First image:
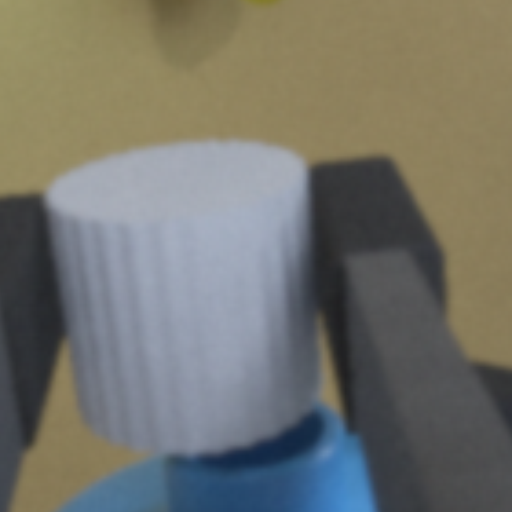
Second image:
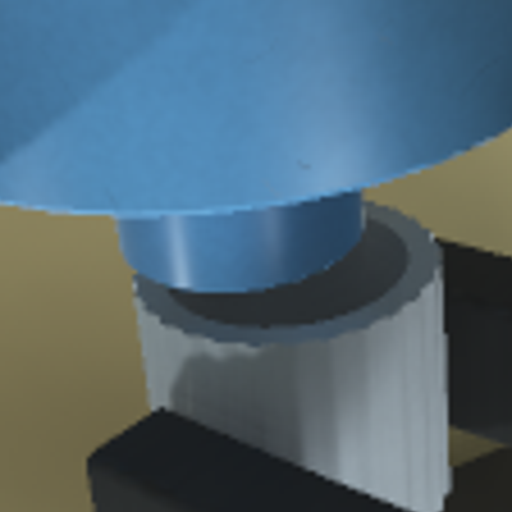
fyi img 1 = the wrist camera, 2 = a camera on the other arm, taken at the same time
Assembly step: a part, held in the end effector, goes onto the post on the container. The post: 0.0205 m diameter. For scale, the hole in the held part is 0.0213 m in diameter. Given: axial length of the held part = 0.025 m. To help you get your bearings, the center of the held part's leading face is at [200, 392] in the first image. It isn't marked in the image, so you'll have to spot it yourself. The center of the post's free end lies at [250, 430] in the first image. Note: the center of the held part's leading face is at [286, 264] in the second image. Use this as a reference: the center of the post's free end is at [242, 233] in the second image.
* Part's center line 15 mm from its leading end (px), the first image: [185, 266]
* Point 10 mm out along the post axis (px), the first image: [242, 350]
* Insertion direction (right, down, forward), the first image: [0.13, 0.97, 0.19]
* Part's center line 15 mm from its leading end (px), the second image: [299, 404]
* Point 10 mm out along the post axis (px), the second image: [253, 334]
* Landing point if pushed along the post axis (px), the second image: [281, 209]
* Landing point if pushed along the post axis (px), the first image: [205, 434]
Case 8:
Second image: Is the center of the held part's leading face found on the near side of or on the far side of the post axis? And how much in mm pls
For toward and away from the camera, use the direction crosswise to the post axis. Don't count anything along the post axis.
3.7 mm to the far side
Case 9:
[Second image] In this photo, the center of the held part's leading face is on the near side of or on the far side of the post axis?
Far side
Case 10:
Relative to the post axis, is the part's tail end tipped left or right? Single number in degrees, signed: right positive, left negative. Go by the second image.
0
